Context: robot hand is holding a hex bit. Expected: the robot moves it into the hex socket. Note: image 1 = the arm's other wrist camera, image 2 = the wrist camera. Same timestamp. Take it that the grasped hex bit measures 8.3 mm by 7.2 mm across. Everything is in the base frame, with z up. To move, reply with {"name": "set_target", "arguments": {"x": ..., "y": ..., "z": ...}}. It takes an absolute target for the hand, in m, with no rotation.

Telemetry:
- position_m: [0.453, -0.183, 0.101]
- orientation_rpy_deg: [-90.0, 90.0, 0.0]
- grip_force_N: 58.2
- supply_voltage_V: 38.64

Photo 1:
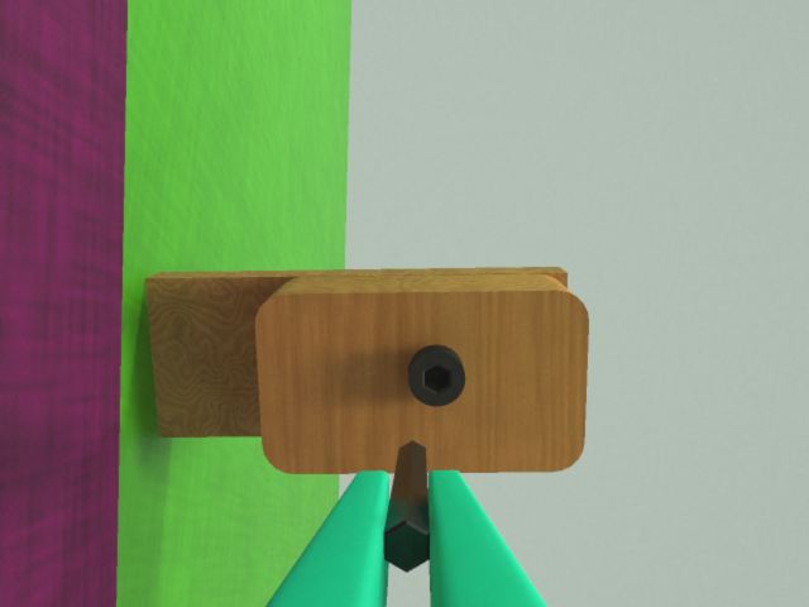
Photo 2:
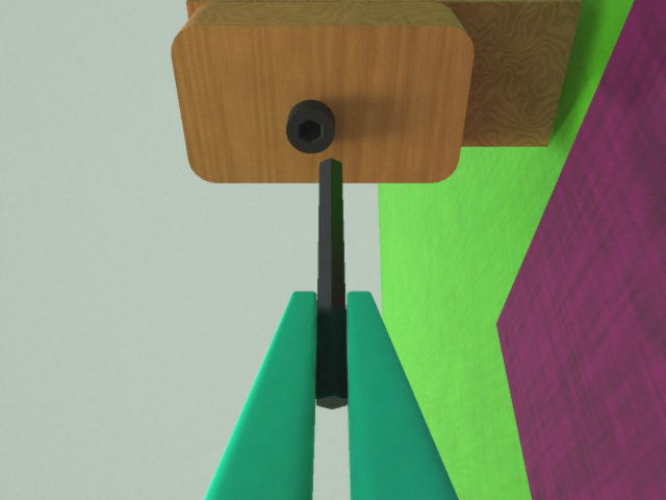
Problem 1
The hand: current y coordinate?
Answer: -0.183 m
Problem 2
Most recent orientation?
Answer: [-90.0, 90.0, 0.0]
